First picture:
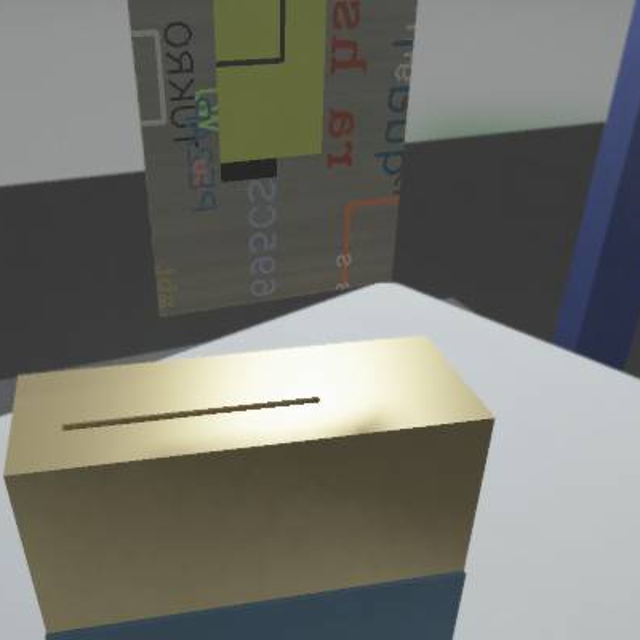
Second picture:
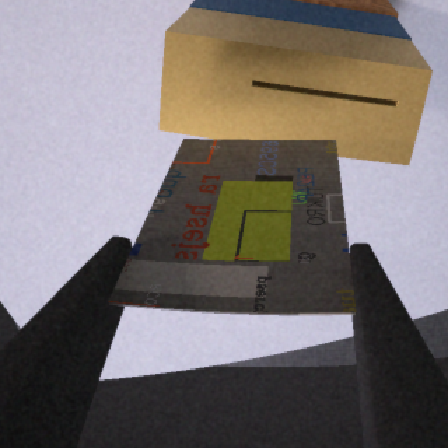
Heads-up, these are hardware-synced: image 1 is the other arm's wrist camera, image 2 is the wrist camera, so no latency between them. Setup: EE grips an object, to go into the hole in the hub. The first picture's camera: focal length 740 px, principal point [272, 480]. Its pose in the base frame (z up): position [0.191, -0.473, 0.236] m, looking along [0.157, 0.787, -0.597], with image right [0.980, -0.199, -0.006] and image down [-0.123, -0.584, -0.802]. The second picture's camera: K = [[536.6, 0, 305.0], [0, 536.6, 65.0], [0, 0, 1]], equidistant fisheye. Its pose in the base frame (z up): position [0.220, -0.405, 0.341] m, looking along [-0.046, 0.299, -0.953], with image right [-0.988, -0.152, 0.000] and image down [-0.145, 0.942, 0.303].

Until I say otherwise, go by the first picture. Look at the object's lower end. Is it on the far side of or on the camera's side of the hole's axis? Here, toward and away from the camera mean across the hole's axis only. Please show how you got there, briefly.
The first picture: leading end at [280, 297], hole at [194, 413]
The second picture: leading end at [259, 140], hole at [325, 93]
Let g be the gap along the axis, d the offset away from the first picture's camera, and s the offset to the right in the first picture
s ≈ 19.7 mm
In the first picture it looks 23.9 mm out along the axis: 0.85 g + 0.52 d - 0.04 s = 23.9
In the second picture it looks 14.0 mm out along the axis: 0.35 g + 0.86 d - 0.37 s = 14.0
Solving: g = 18.5 mm, d = 17.2 mm
So: far side
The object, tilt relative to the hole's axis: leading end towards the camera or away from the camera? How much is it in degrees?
0°
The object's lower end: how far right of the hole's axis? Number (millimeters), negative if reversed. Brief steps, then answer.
Leading end at [280, 297], hole at [194, 413]
Gap along the axis ≈ 18.3 mm
Pushed straight in, it lands at [280, 372]
Its miss has a component of 87.6 px right
Scale that way ≈ 4.45 px/mm
Offset = 87.6 / 4.45 = 19.7 mm
So: +19.7
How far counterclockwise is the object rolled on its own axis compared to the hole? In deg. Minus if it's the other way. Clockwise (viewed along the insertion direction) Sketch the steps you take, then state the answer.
Across its leading end, its midline runs from [166, 315] to [384, 281]
Matched to the hole, that would run from [163, 308] to [391, 288]
So it's rolled about 9° counterclockwise
So: +9
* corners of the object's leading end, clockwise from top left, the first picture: [166, 314], [384, 281], [385, 282], [167, 316]
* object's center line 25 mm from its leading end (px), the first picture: [280, 179]
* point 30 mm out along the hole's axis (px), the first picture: [183, 278]
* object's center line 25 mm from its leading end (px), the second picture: [252, 175]
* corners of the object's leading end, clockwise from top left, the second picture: [187, 138], [332, 139], [332, 141], [187, 140]
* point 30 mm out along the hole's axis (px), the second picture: [329, 126]
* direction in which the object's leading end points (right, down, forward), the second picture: [0.00, -0.30, 0.95]
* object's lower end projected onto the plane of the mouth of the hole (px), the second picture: [262, 119]
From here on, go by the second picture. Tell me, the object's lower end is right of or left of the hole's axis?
left
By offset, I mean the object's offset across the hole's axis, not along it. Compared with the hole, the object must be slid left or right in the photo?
Right
